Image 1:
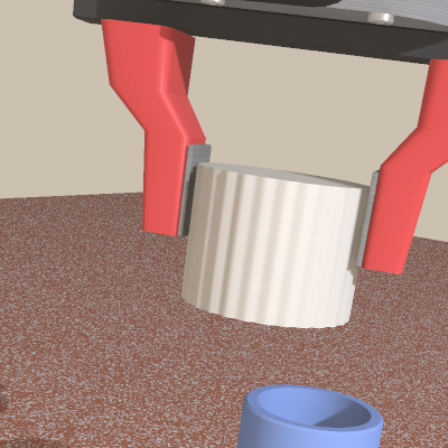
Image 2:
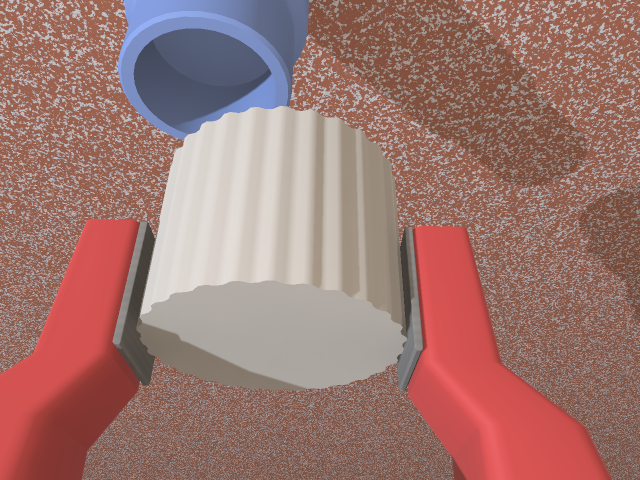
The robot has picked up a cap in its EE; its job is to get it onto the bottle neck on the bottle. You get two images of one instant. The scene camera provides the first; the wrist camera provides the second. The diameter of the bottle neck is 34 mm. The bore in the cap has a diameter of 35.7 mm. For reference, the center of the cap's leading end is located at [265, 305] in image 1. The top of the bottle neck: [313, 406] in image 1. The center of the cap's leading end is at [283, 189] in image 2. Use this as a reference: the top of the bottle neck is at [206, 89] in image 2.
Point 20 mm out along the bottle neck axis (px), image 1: [327, 326]
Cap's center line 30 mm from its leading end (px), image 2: [273, 339]
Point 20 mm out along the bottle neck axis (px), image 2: [192, 165]
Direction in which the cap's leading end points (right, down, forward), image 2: [0.02, -0.83, 0.56]
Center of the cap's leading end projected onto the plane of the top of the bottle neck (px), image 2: [287, 108]
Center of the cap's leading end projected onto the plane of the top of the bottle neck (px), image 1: [252, 388]

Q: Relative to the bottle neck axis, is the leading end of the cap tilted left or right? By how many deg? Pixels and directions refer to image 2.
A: 0°

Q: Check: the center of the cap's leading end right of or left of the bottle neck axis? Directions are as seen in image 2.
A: Right

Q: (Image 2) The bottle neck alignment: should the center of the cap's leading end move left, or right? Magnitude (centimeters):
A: Left, 1.67 cm

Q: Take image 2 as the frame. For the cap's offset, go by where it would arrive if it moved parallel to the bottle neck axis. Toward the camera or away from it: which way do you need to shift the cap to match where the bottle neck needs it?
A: Toward

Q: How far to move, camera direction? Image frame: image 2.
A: 2.0 mm toward the camera.

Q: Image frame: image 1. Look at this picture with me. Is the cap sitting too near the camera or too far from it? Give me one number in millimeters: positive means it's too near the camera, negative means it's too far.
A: -6.8 mm

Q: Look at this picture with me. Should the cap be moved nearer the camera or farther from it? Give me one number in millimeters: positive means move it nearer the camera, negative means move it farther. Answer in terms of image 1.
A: +6.8 mm
